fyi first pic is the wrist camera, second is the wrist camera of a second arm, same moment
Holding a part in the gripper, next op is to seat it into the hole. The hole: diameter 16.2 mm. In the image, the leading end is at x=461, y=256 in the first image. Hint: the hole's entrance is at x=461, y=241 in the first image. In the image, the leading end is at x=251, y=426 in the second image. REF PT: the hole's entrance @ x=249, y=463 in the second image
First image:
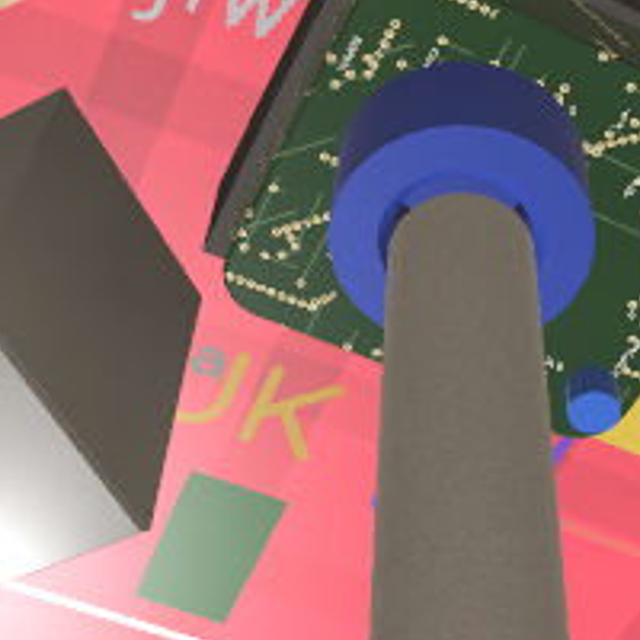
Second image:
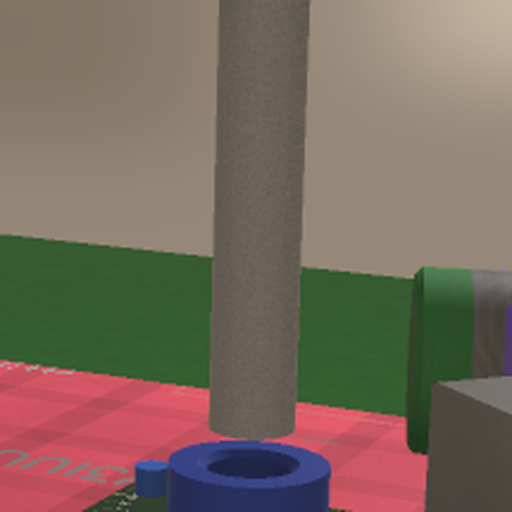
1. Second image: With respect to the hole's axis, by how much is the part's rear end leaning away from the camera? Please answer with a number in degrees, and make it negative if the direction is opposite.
-1.7
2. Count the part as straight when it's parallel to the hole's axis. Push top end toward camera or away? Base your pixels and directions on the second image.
away
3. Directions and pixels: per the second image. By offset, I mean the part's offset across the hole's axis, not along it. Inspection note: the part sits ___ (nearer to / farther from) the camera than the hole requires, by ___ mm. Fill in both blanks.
Nearer to, 3 mm
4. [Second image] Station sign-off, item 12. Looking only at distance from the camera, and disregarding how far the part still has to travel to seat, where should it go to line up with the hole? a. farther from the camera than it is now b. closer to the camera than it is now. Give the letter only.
a
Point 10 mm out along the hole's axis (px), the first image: x=461, y=289
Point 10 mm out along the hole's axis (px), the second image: x=251, y=410
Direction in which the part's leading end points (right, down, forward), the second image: [-0.03, 0.98, 0.21]
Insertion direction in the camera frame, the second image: [-0.03, 0.98, 0.18]
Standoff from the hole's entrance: 8 mm
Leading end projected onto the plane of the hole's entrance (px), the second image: x=250, y=467
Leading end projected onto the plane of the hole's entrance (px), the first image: x=461, y=220
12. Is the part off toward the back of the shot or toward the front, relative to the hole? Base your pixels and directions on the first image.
Toward the front
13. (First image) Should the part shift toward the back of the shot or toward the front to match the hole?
Toward the back
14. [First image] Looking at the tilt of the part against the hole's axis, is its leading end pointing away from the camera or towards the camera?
Away
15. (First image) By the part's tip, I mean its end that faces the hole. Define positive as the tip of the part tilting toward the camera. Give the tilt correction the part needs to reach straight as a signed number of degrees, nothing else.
1.7
